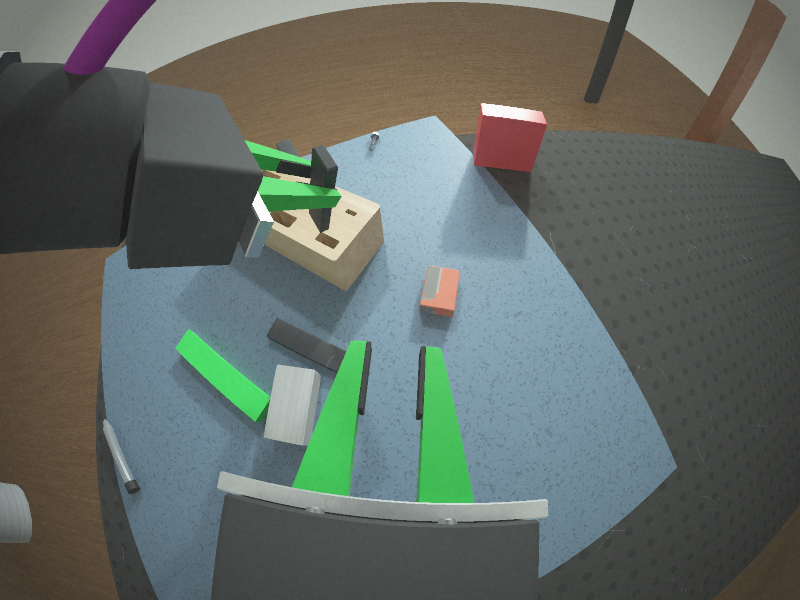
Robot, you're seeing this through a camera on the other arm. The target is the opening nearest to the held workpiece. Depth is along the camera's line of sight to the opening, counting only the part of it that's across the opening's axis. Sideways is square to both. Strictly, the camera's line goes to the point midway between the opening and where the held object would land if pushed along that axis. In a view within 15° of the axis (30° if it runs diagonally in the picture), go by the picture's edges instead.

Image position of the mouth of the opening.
[327, 240]

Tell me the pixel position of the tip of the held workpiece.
[318, 221]

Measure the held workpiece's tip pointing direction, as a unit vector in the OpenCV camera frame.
[-0.25, 0.27, 0.93]

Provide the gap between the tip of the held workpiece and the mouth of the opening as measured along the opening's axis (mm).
21.5

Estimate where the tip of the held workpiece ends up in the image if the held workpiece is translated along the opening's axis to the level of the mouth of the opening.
[326, 240]

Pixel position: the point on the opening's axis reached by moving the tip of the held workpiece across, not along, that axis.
[319, 221]

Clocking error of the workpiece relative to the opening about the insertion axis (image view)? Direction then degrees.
CW 25 deg

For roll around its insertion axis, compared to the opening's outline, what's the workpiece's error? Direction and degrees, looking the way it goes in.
Clockwise 25°

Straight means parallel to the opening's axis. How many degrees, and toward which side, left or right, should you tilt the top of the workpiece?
12 degrees, left

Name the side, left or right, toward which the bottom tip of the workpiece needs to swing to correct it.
right

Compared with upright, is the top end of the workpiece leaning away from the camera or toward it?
toward

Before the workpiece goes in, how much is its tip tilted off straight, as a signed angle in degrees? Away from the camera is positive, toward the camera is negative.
+15°

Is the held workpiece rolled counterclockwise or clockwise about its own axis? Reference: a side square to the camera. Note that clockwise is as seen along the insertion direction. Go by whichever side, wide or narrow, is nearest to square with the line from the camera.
counterclockwise
